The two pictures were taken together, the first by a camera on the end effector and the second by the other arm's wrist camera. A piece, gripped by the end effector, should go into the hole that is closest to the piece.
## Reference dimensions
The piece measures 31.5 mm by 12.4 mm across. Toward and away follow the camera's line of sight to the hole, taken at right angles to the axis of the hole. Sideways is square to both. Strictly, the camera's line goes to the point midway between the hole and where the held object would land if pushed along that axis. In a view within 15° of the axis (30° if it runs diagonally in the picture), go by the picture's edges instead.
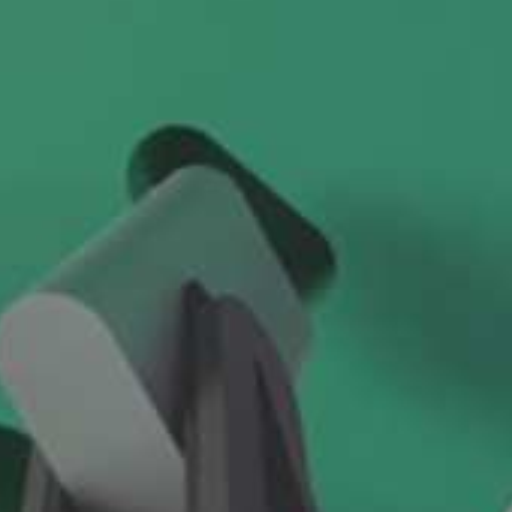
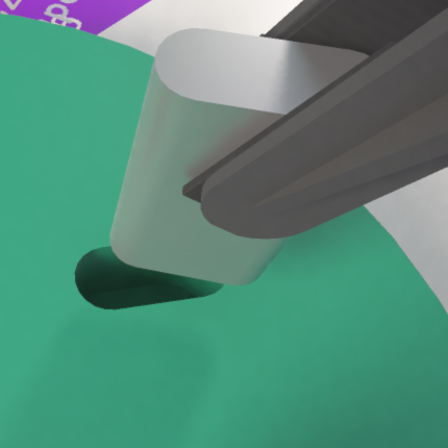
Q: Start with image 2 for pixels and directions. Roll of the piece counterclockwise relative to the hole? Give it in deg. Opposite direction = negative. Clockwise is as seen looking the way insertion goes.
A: -21
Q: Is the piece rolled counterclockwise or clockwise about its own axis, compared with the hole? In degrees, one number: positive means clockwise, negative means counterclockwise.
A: 21
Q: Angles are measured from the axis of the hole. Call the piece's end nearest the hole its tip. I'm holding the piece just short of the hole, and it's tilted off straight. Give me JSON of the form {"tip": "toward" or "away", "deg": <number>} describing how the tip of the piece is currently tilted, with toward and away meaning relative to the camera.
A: {"tip": "away", "deg": 3}
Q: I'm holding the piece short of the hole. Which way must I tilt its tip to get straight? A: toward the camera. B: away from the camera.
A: A
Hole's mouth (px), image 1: (230, 223)
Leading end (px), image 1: (235, 275)
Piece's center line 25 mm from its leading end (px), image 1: (187, 337)
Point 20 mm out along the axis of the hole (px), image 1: (203, 259)
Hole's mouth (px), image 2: (151, 271)
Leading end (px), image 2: (186, 248)
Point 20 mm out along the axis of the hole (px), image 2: (169, 227)
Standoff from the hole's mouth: 12.3 mm
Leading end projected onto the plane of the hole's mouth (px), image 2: (174, 274)
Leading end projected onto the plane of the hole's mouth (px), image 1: (250, 253)
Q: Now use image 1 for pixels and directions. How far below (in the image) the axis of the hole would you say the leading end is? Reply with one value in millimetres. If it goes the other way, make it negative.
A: 4.1
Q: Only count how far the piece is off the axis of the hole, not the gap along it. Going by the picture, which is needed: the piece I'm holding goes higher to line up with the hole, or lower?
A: higher
